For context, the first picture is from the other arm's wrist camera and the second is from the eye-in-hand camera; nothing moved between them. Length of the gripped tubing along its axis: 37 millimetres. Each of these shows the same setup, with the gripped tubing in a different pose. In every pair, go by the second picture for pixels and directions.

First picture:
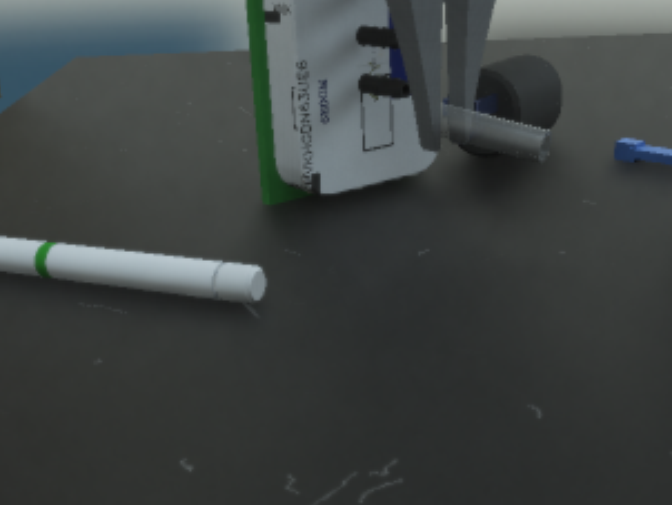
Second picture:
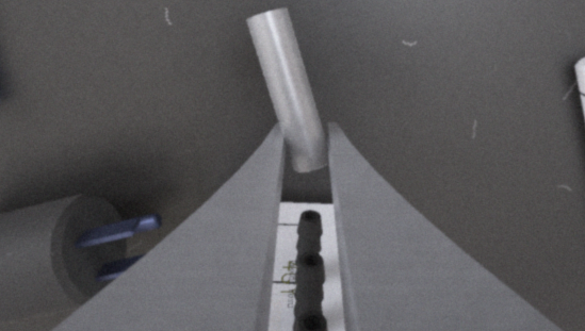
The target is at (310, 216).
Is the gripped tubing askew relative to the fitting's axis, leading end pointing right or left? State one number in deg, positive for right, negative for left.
20

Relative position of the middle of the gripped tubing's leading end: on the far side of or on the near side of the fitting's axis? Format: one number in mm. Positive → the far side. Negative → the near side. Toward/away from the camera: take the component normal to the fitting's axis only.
7.0
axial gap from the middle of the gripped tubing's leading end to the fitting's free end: 10.1 mm

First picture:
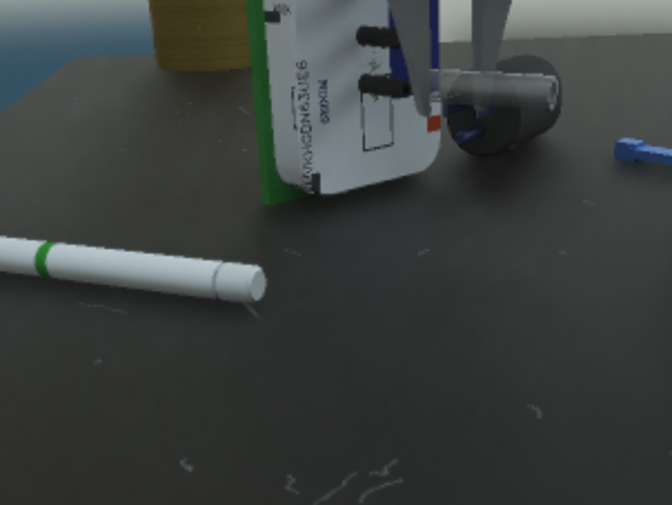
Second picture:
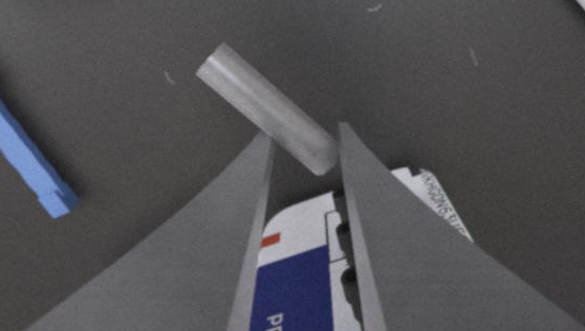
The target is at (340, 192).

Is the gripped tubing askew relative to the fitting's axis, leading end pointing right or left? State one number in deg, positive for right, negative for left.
25

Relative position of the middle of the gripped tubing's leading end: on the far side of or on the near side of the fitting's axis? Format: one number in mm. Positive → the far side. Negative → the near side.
-2.7
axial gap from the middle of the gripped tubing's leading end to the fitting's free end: 11.2 mm

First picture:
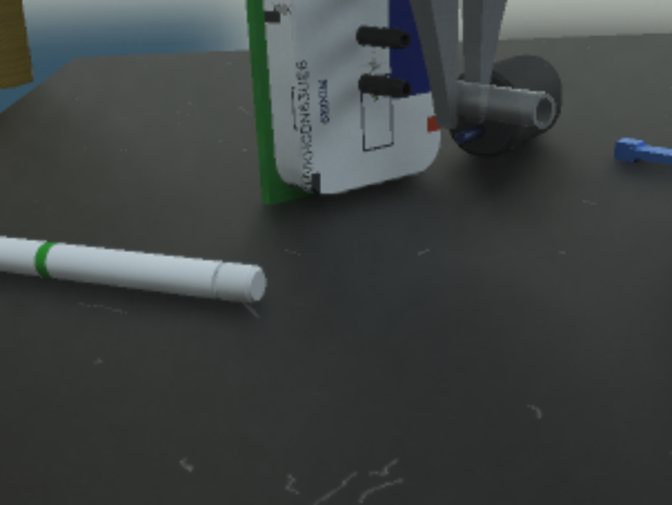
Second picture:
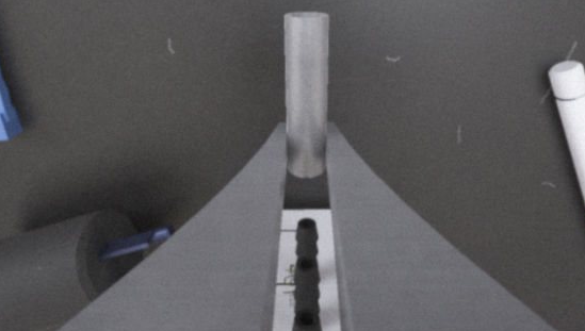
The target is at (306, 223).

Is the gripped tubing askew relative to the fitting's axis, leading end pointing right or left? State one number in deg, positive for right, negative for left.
0

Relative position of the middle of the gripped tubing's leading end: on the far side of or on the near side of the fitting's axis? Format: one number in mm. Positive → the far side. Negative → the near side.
0.0
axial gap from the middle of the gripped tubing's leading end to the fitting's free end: 16.6 mm

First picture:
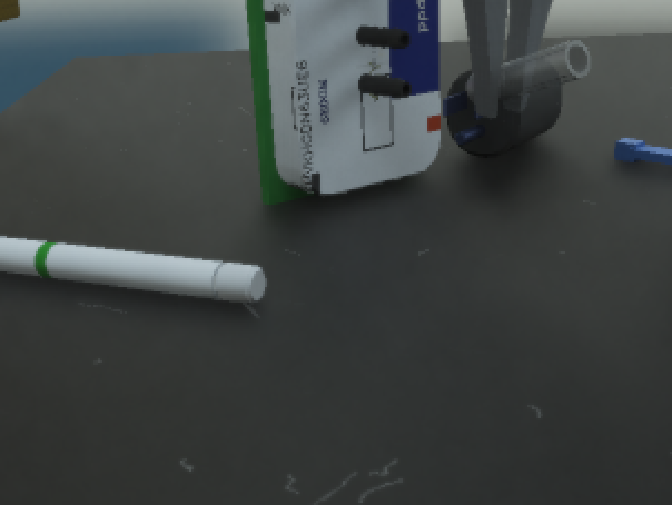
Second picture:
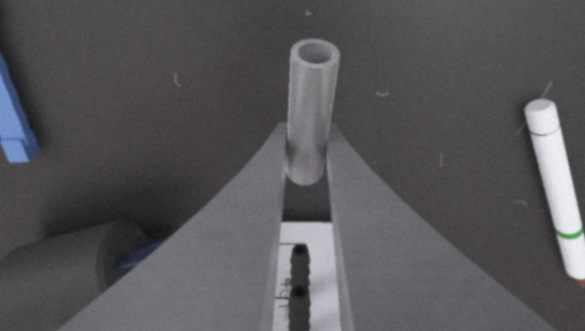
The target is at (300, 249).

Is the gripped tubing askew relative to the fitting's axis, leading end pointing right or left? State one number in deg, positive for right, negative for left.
-3

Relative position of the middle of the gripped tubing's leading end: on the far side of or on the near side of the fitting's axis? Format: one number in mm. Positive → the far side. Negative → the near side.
-3.2
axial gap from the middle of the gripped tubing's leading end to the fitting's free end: 30.9 mm
